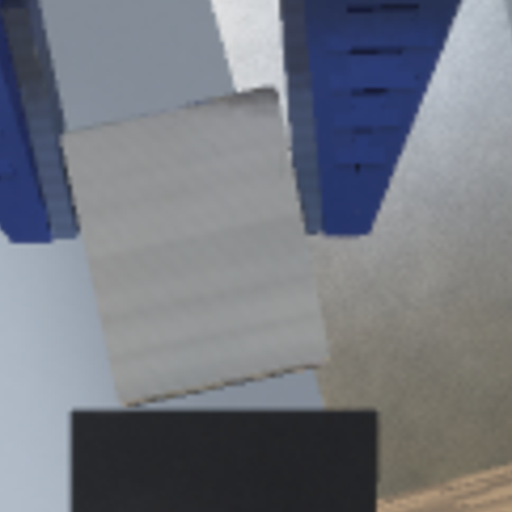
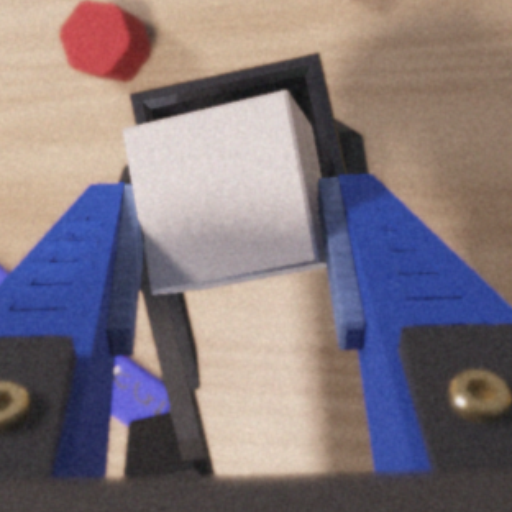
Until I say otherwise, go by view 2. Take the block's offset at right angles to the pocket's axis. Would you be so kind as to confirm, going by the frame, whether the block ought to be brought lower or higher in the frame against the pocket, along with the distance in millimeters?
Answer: Higher, 6.3 mm

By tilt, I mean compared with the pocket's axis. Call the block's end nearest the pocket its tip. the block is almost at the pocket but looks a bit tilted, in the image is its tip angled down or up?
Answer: its tip is angled up.

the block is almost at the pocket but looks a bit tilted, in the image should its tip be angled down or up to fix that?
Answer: its tip should be angled down.

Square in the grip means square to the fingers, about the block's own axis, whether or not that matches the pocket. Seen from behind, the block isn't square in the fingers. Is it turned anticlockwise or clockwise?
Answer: anticlockwise

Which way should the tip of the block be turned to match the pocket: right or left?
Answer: Left

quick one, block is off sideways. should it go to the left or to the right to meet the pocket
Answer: to the left

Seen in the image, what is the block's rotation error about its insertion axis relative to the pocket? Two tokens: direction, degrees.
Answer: clockwise 2

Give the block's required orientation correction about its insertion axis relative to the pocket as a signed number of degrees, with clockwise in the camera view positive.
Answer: -2°

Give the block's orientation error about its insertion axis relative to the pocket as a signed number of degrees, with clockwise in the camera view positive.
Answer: 2°
